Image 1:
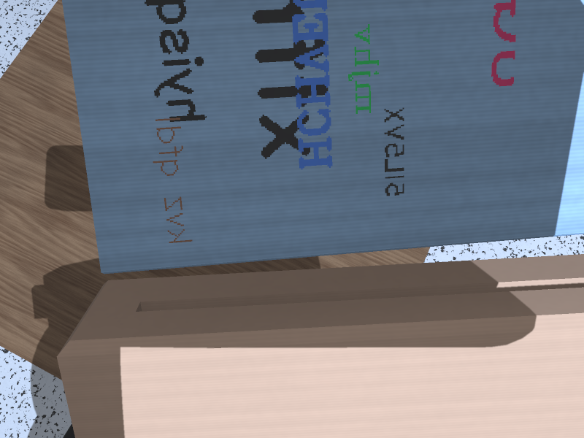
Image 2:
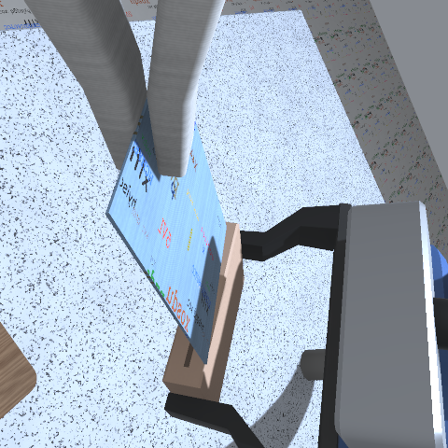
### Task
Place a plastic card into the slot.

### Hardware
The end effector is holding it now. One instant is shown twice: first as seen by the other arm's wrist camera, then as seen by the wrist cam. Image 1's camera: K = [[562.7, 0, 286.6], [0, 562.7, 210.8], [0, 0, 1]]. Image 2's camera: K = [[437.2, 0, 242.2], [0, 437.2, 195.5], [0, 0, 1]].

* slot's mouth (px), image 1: [423, 291]
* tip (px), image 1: [434, 245]
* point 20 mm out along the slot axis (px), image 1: [429, 79]
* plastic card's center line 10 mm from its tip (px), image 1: [436, 124]
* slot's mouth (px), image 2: [205, 293]
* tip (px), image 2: [216, 288]
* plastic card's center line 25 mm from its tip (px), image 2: [202, 254]
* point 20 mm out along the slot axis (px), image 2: [198, 269]
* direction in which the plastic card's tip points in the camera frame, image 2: [0.13, 0.61, 0.78]
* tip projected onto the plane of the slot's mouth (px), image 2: [218, 296]
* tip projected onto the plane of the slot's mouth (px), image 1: [431, 319]
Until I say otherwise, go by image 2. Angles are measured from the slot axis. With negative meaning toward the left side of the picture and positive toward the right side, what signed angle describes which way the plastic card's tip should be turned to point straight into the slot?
-5°
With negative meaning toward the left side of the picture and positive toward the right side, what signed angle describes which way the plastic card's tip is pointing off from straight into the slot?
+5°
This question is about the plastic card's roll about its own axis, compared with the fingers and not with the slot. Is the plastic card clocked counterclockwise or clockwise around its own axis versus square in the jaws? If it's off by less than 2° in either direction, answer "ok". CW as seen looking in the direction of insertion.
ok
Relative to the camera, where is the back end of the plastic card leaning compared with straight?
Away from the camera
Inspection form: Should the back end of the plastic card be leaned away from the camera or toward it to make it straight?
The back end should be leaned 3° toward the camera.
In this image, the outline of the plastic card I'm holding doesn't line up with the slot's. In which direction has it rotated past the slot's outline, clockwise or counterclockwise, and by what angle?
Counterclockwise, 6°.
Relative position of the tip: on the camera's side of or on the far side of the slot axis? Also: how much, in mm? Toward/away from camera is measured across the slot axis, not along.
3 mm to the camera's side
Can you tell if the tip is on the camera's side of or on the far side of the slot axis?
camera's side
